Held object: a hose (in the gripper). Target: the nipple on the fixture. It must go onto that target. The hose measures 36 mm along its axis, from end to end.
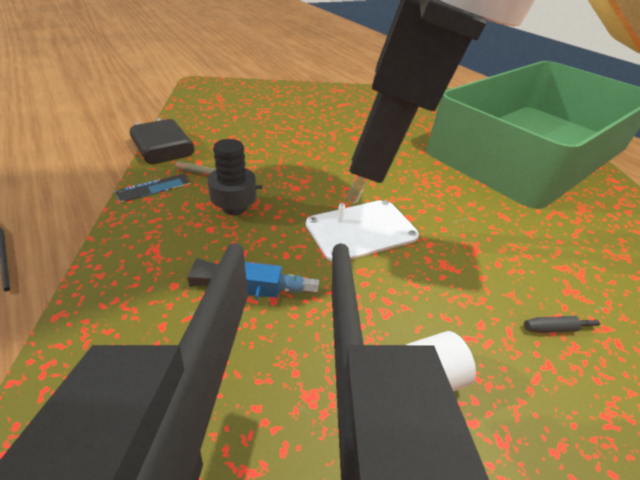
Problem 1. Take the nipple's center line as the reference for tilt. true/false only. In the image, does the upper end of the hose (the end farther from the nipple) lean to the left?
false
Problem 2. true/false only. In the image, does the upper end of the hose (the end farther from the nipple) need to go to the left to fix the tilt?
true
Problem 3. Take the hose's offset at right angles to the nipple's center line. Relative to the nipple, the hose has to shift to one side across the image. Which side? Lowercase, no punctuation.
left
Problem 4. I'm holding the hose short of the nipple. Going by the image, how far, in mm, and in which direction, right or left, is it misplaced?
6 mm, right
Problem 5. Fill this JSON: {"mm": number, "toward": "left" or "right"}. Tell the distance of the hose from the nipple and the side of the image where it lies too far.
{"mm": 6, "toward": "right"}
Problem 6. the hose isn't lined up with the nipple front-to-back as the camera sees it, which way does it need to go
back, away from the camera
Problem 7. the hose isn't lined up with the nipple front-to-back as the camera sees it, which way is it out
forward, toward the camera
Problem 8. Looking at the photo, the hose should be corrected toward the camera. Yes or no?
No
